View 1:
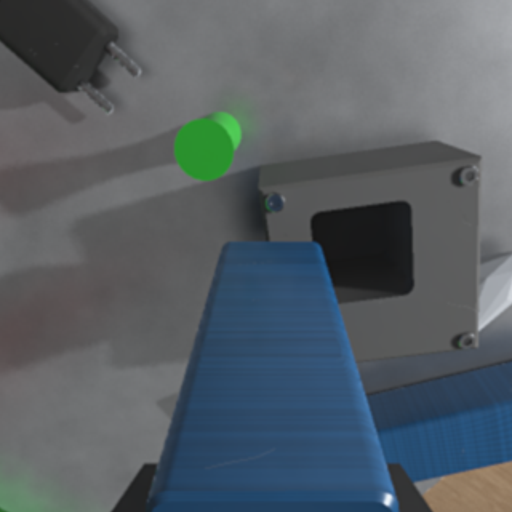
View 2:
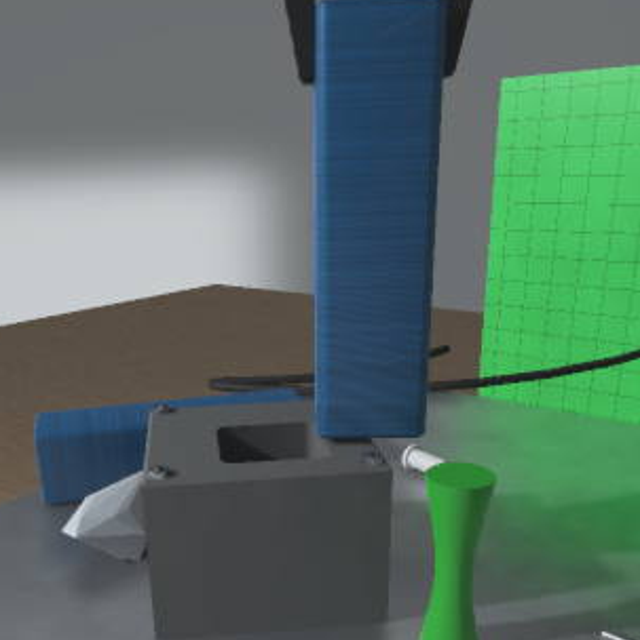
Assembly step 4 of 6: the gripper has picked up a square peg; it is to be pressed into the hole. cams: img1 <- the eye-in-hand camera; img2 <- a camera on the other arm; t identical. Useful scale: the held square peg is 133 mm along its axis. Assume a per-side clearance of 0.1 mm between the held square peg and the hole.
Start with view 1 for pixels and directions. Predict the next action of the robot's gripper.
Turn the square peg 8° counterclockwise, as seen from its back end. Move the square peg 37 mm right and 3 mm towards the camera. Then slide it straight in.
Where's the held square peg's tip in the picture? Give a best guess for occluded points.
[271, 287]
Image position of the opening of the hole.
[363, 255]
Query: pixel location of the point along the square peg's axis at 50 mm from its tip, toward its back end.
[271, 347]
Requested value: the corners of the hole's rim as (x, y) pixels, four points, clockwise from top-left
[309, 213], [411, 199], [414, 294], [319, 306]
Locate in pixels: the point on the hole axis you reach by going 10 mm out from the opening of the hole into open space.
[367, 263]
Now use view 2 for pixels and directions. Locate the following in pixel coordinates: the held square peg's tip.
[367, 421]
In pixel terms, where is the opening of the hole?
[270, 441]
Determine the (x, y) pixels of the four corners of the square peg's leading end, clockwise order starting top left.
[317, 407], [408, 406], [423, 437], [320, 439]
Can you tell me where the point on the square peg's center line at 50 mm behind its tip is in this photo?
[369, 283]
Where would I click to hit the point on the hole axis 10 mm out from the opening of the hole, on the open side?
[270, 414]
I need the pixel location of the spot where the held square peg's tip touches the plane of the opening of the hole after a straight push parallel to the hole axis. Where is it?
[366, 428]
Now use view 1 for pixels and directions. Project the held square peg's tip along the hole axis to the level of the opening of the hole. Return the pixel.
[271, 285]
